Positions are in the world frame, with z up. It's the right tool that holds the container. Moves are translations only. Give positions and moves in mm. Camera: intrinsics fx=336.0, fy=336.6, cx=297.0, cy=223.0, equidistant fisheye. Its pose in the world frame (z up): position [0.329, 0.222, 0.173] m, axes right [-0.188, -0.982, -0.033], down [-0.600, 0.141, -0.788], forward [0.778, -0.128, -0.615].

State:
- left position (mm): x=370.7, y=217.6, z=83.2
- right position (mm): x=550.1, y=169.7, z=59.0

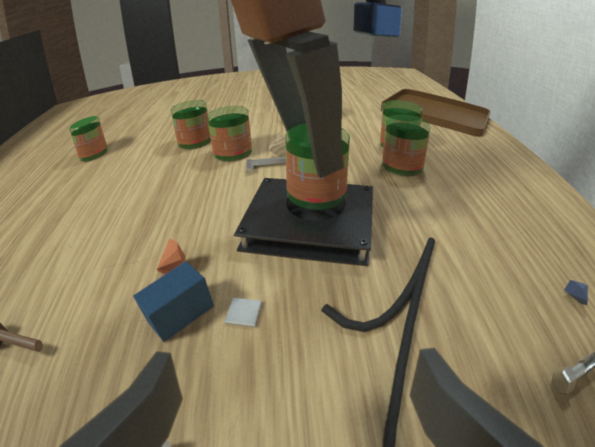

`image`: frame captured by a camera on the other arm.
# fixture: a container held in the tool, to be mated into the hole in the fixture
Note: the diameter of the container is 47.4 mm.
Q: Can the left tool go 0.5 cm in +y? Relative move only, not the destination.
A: x=0.0, y=5.0, z=0.0
